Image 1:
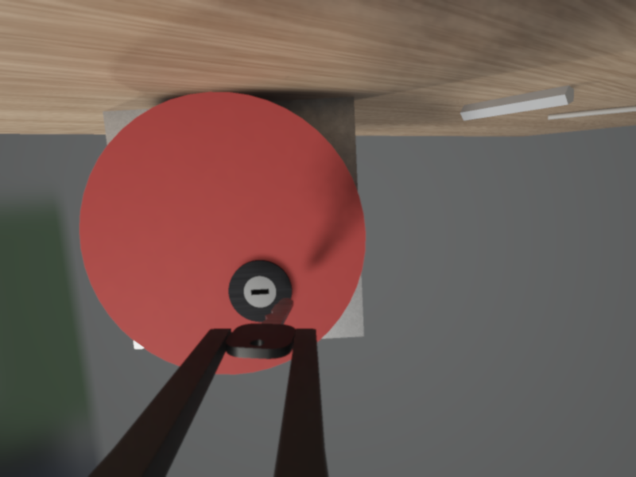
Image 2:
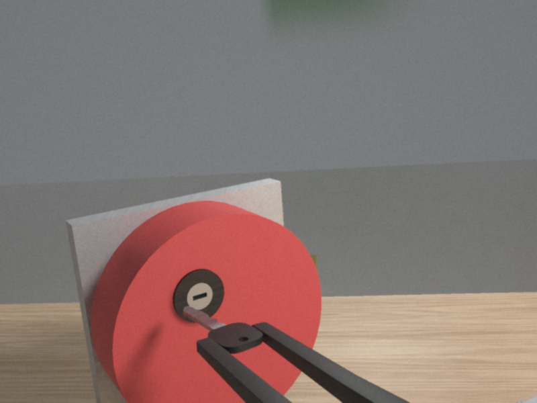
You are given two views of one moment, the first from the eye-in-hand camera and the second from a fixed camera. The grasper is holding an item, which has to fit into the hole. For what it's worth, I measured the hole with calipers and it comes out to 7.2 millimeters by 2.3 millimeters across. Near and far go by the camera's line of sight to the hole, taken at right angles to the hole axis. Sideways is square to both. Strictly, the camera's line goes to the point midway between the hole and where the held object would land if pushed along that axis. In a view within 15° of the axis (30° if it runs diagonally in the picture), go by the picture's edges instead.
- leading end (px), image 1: [286, 300]
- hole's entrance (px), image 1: [260, 291]
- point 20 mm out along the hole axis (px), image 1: [252, 308]
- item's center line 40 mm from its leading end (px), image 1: [259, 343]
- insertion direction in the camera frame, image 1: [0.00, -0.16, 0.99]
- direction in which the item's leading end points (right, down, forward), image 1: [0.11, -0.16, 0.98]
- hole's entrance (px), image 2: [199, 296]
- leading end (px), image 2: [186, 308]
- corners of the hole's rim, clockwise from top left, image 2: [192, 296], [206, 292], [207, 296], [193, 300]
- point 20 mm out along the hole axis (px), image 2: [219, 310]
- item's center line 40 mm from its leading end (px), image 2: [239, 340]
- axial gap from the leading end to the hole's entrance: 10.0 mm
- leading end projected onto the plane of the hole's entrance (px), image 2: [177, 301]
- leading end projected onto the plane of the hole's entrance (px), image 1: [287, 292]

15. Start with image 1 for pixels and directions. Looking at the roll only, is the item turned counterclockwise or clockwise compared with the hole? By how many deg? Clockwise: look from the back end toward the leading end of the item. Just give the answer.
clockwise, 3°

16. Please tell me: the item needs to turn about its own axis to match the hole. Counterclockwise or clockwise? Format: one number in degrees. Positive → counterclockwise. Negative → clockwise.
3
